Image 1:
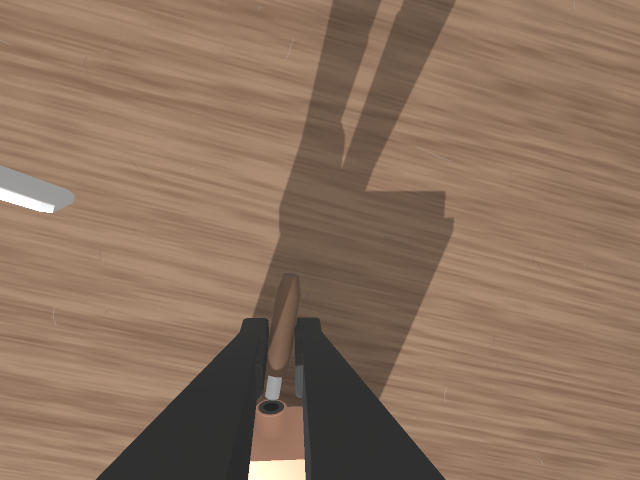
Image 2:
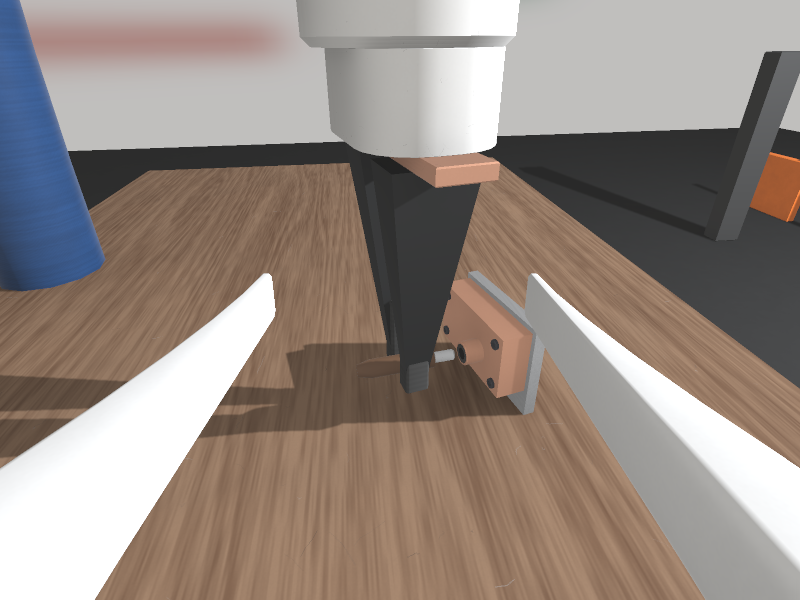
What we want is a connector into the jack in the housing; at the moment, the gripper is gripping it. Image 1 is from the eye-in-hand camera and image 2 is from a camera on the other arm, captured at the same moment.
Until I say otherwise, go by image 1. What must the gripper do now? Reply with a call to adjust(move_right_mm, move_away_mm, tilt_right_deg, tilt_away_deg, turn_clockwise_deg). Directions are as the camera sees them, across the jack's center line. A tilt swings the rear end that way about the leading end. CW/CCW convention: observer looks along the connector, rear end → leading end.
adjust(-0.3, 0.6, -9, -3, 0)
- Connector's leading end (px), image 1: (271, 398)
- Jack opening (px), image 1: (271, 407)
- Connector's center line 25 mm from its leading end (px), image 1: (281, 337)
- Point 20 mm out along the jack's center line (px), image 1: (270, 360)
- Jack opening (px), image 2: (461, 353)
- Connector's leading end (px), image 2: (453, 354)
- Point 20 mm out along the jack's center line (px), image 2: (425, 362)
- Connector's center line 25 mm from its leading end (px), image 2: (406, 362)
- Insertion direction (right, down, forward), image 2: [0.94, -0.18, 0.29]
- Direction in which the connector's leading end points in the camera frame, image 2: [0.98, -0.15, 0.13]
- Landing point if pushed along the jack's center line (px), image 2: (461, 352)
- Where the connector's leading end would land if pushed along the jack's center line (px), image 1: (271, 407)
